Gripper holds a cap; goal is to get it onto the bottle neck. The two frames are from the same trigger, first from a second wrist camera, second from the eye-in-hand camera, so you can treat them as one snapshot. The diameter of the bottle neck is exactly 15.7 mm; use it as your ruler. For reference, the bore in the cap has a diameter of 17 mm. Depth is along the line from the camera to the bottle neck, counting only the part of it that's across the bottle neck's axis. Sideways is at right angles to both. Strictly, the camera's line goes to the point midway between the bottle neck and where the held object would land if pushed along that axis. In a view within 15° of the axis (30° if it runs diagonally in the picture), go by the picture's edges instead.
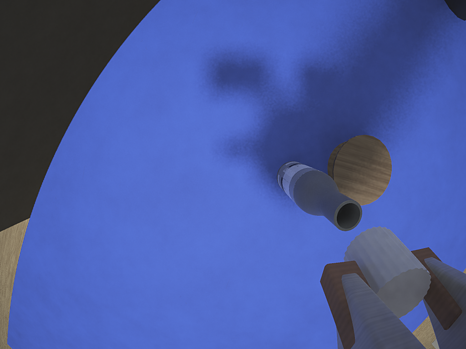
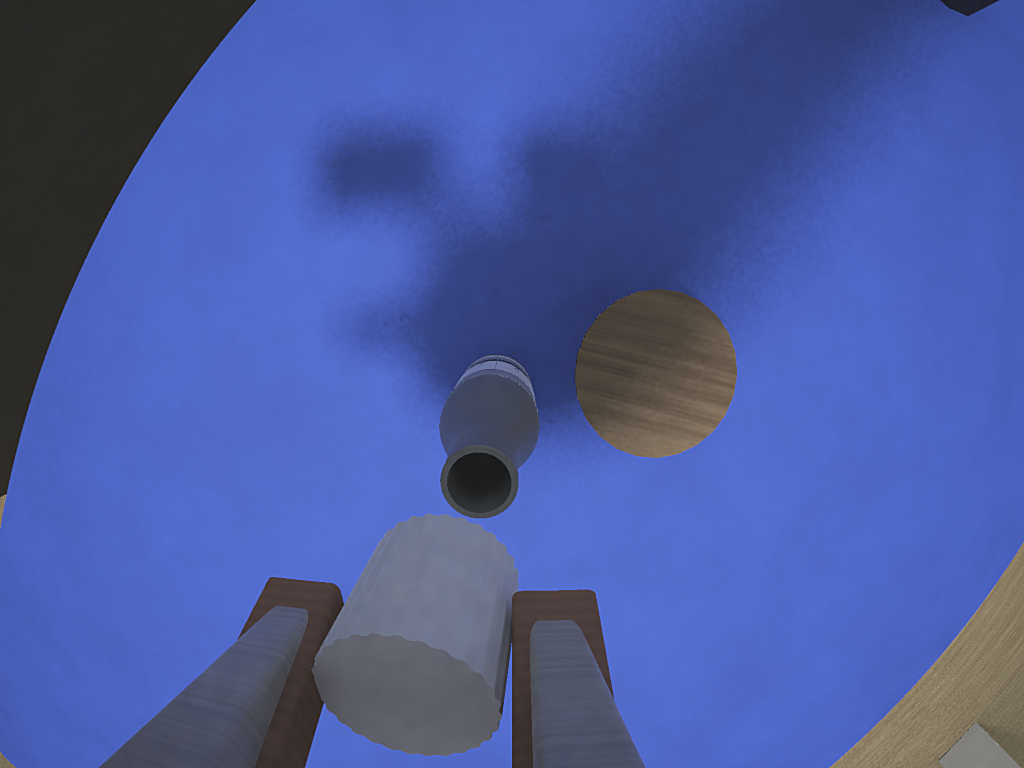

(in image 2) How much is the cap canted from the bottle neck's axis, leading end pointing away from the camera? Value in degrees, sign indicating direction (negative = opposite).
-8

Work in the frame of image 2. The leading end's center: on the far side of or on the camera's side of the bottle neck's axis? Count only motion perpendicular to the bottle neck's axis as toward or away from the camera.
far side

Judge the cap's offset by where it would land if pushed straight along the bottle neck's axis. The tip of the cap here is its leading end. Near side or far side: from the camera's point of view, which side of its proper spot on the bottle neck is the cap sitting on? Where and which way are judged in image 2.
Far side
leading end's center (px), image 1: (370, 252)
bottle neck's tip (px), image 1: (348, 216)
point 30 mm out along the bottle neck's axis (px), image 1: (382, 240)
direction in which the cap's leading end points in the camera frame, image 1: [0.08, -0.28, 0.96]
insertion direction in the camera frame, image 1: [0.00, -0.15, 0.99]
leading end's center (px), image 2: (445, 576)
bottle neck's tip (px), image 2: (479, 483)
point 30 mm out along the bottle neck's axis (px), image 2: (466, 551)
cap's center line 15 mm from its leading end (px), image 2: (423, 643)
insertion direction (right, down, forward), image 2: [0.00, -0.15, 0.99]
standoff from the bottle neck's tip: 29 mm
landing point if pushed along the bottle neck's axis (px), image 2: (461, 506)
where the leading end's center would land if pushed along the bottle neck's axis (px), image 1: (340, 226)
